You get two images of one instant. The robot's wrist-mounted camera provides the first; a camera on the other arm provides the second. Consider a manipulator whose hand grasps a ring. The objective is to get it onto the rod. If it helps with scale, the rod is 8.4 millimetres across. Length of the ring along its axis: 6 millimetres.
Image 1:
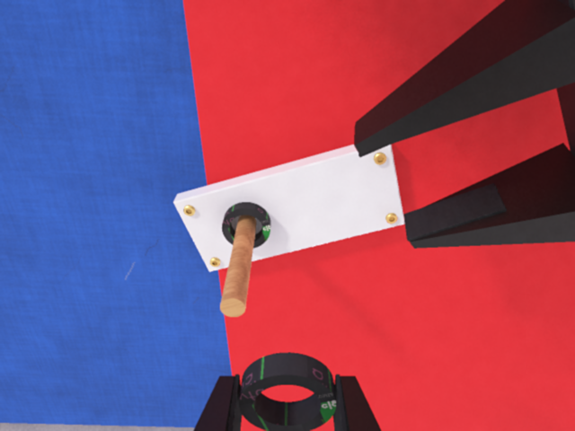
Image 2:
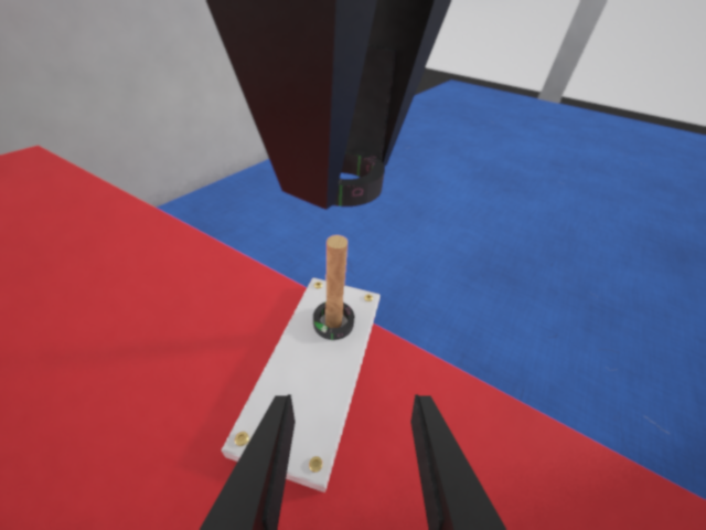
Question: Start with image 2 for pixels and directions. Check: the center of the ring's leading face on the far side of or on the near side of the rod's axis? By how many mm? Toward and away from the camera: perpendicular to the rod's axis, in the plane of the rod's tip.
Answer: 22.1 mm to the near side
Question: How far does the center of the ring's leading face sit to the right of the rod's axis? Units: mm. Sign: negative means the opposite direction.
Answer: 0.8
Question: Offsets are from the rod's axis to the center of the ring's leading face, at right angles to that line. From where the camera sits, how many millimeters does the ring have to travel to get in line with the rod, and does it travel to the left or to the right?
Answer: 0.8 mm, to the left
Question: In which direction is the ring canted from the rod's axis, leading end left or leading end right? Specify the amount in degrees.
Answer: 0°
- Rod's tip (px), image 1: (232, 308)
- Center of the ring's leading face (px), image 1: (287, 382)
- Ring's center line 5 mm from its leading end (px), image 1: (287, 402)
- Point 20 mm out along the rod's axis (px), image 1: (224, 358)
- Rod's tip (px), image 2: (337, 241)
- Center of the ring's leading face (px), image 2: (342, 186)
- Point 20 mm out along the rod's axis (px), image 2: (339, 198)
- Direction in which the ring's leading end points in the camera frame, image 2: [-0.07, 0.74, 0.67]
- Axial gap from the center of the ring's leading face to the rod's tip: 36.9 mm
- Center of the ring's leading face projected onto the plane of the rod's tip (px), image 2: (337, 281)
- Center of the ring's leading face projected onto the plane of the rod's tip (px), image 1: (287, 278)
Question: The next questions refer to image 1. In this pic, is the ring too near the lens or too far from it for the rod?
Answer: Too near
